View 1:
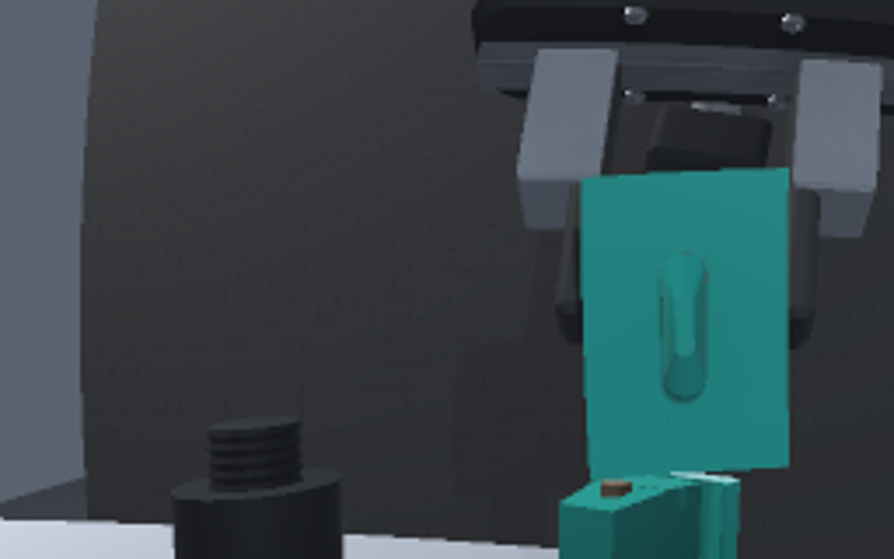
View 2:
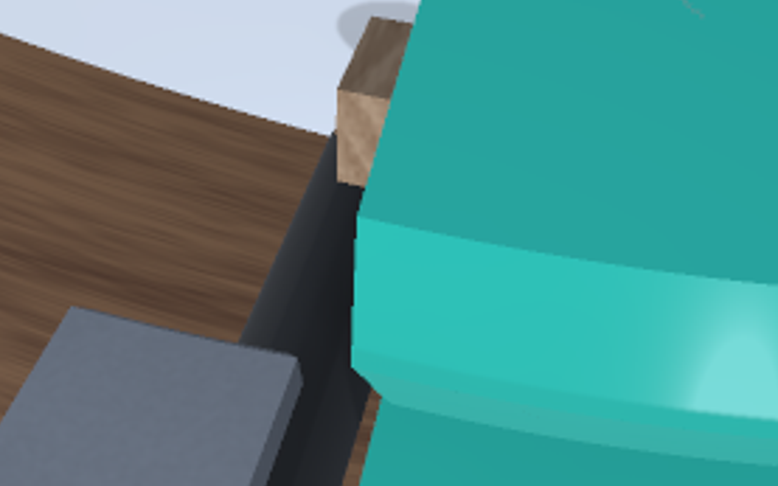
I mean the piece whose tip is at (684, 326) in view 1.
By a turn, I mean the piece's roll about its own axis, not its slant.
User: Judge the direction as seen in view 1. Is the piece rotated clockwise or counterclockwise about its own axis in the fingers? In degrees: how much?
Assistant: counterclockwise, 5°
